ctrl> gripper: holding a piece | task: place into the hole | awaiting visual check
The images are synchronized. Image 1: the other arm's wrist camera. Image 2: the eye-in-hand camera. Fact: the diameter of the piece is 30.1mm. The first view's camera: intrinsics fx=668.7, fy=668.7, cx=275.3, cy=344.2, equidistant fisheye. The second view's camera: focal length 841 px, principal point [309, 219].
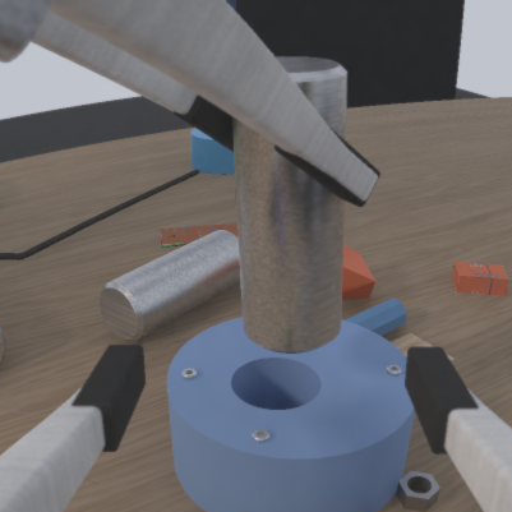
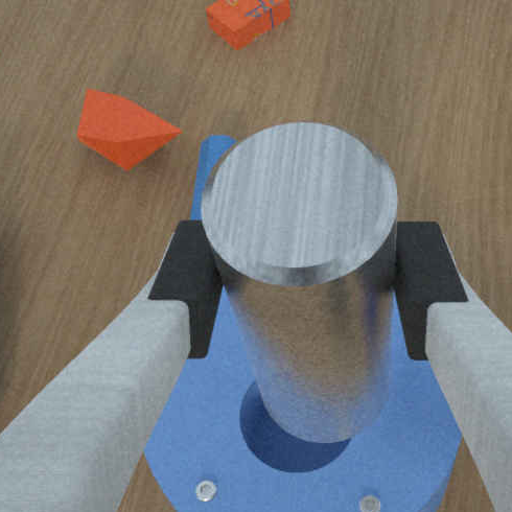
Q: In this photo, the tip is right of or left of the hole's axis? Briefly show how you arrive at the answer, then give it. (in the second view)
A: Tip at [325, 381], hole at [297, 414]
Gap along the axis ≈ 24.8 mm
Pushed straight in, it lands at [328, 420]
Its miss has a component of 29.5 px right
Scale that way ≈ 3.88 px/mm
Offset = 29.5 / 3.88 = 7.6 mm
Answer: right
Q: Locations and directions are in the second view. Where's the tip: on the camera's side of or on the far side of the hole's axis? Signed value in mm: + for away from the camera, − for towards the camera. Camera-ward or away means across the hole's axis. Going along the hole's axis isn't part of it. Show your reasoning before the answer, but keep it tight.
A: The second view: tip at [325, 381], hole at [297, 414]
The first view: tip at [292, 329], hole at [276, 382]
Let g be the gap along the axis, d the offset away from the second view's camera, and s the offset to the right in the second view
s ≈ 7.6 mm
In the second view it looks 6.3 mm out along the axis: 0.36 g + 0.93 d - 0.04 s = 6.3
In the first view it looks 16.3 mm out along the axis: 0.81 g + 0.46 d - 0.36 s = 16.3
Solving: g = 25.0 mm, d = -2.6 mm
Answer: -2.6
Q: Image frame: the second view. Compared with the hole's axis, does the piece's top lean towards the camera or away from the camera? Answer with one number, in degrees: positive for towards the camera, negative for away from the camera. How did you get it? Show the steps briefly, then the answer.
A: Tip at [325, 381]
50 mm back along its center line: [311, 283]
If it were straight, that would be at [315, 272]
The difference has a component of 10.7 px towards the camera
At about 4.75 px/mm, that's 10.7 / 4.75 = 2.3 mm
Its top leans asin(2.3 / 50) = 3° that way, so its tip points away from the camera
Answer: 3
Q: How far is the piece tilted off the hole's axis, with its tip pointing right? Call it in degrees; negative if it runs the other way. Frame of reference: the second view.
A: 1
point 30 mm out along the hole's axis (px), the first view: [278, 304]
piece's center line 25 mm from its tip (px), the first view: [291, 256]
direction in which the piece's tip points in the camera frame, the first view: [0.02, 0.83, 0.55]
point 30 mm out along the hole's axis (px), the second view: [290, 366]
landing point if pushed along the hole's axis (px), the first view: [289, 394]
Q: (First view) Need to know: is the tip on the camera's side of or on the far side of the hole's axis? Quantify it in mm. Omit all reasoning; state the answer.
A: 6.6 mm to the camera's side
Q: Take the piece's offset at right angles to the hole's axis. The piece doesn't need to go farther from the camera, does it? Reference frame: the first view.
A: Yes, it does.
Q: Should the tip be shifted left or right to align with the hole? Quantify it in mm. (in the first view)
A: 4.5 mm left
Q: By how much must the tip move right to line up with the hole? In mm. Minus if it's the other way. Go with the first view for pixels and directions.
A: -4.5
